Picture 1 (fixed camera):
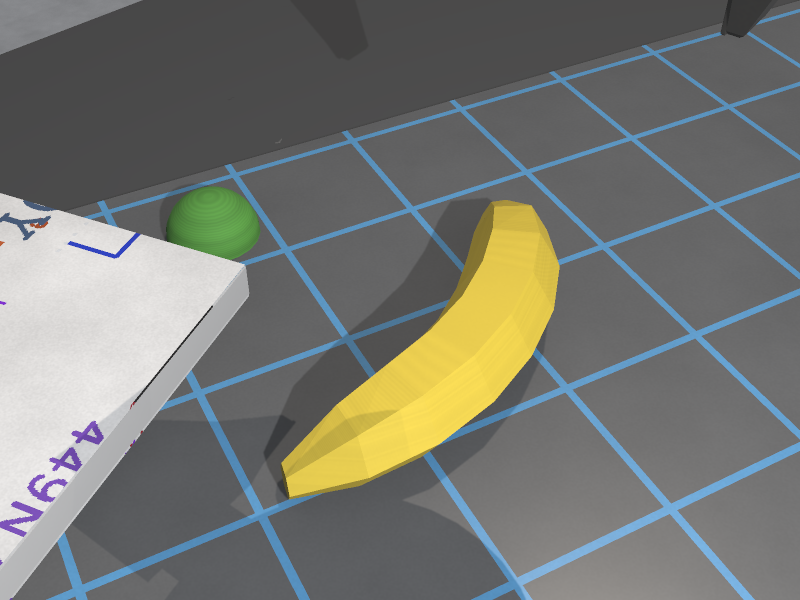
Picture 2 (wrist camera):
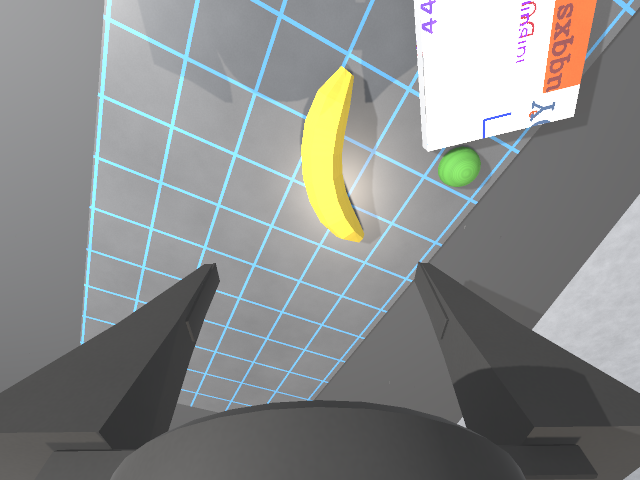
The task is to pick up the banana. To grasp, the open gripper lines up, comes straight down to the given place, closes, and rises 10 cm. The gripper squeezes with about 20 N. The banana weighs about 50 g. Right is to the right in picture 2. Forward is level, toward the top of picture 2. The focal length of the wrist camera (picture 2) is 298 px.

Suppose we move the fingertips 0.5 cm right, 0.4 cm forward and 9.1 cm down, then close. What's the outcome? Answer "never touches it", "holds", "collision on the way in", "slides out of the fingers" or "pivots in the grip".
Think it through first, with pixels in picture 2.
Open fingertips: (262, 182) and (386, 182)
Their height above the table: 2.8 cm
Way in: clear.
Between the pads: nothing. They close 0.4 cm short of it.
Answer: never touches it

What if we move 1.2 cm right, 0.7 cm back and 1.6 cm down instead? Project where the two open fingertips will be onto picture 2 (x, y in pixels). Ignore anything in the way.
(256, 262) and (429, 261)

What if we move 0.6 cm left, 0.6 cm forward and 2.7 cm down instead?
(218, 226) and (389, 226)

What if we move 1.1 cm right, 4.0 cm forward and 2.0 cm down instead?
(240, 163) and (444, 163)

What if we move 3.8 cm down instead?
(238, 226) and (395, 225)
